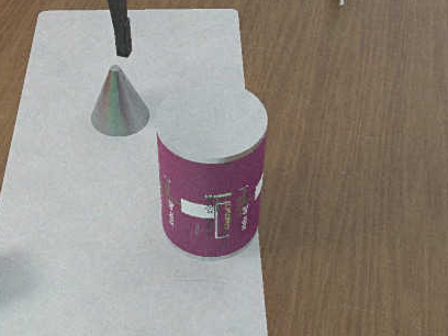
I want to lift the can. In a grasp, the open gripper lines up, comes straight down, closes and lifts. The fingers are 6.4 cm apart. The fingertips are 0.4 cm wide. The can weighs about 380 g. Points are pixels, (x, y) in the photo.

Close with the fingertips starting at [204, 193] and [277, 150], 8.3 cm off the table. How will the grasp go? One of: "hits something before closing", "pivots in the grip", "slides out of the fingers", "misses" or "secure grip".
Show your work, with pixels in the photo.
Way in: clear.
The fingers overlap it by 2.7 cm from their tips.
They meet a corner or a slope.
That's too steep for friction to hold.
Answer: slides out of the fingers
